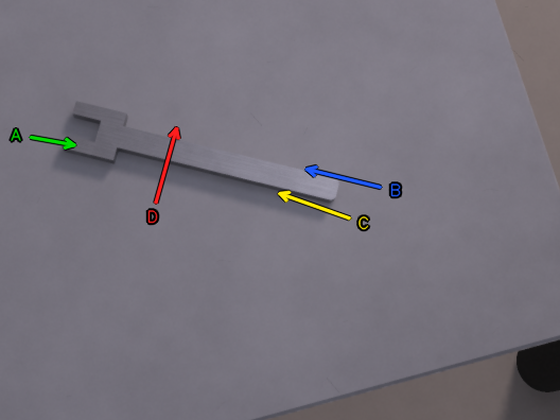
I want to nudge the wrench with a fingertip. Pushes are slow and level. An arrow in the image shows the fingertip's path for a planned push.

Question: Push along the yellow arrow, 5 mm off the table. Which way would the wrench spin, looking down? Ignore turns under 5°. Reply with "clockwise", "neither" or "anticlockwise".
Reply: neither
